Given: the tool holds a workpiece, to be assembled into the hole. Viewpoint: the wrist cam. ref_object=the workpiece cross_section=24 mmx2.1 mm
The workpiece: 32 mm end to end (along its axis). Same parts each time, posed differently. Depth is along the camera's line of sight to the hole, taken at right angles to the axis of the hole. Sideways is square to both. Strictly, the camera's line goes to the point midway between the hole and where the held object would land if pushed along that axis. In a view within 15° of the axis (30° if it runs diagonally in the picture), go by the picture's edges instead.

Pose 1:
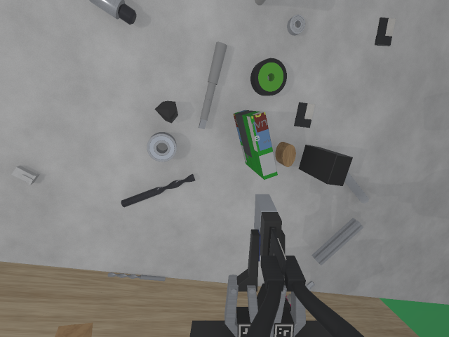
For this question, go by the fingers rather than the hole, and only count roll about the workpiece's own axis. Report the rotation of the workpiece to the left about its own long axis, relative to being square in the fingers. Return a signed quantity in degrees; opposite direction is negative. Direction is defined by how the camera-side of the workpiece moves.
0
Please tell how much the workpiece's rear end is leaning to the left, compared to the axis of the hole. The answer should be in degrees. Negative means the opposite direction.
0
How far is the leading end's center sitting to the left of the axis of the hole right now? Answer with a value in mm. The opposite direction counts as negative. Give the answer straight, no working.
0
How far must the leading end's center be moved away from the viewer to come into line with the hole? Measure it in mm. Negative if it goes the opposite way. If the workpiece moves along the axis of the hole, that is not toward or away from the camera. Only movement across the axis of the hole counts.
0
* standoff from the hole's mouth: 0 mm

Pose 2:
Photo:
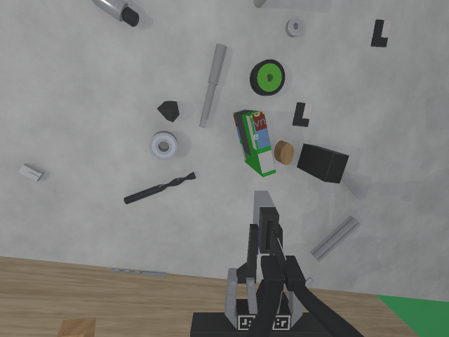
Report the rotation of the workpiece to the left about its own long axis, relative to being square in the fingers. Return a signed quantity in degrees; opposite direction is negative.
0
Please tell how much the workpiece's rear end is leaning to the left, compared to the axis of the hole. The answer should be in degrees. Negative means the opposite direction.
0
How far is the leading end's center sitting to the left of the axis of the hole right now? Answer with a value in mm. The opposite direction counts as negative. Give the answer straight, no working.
0
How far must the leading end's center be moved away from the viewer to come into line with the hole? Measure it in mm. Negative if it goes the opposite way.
0
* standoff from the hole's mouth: 8 mm

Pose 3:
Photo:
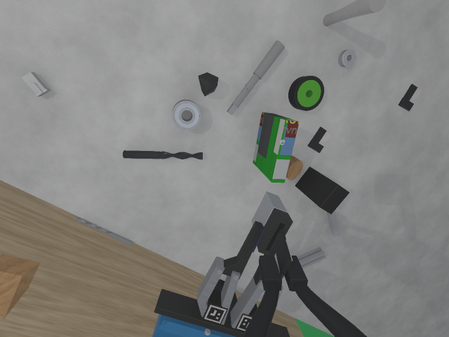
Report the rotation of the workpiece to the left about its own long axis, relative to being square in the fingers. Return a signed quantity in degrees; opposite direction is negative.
-20
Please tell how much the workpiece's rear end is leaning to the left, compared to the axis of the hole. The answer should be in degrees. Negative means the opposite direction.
4
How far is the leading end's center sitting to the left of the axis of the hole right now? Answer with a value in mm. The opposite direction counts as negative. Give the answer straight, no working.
1
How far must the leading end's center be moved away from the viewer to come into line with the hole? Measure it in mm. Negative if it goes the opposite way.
1
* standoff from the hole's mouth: 7 mm

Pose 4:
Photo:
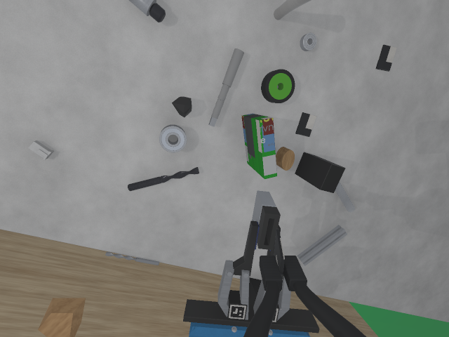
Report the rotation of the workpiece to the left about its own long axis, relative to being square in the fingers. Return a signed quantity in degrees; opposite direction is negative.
0
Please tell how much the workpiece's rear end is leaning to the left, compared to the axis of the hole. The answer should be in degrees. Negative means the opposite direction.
7
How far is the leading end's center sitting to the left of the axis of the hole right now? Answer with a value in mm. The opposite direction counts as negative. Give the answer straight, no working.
-3
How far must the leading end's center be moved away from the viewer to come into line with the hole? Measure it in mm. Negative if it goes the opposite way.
5
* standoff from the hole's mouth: 21 mm

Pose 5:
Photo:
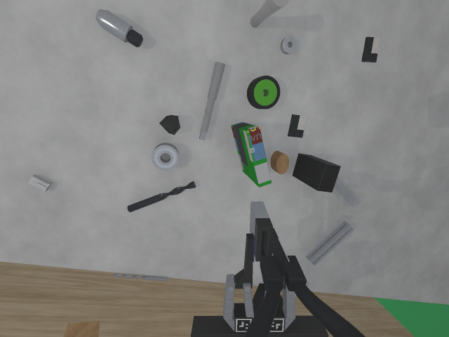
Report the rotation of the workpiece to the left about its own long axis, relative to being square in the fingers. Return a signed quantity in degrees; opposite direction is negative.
-6
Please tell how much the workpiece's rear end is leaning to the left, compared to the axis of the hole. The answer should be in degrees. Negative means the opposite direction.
-3
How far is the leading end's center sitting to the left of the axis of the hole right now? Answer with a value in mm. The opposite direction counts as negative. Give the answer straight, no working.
-5
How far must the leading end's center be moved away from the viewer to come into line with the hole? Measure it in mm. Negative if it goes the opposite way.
16
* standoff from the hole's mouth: 18 mm
